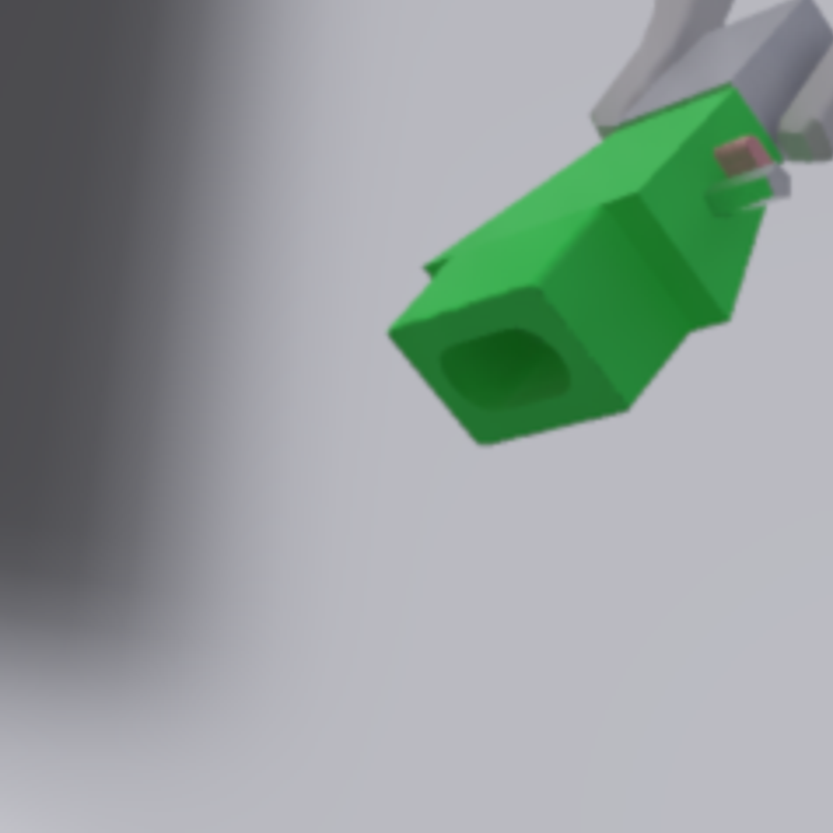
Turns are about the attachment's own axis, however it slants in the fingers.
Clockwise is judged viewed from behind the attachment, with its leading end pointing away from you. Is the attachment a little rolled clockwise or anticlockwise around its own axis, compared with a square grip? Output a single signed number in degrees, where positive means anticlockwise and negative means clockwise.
-18

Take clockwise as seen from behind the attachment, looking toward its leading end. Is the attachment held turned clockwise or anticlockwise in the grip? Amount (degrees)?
clockwise, 18°
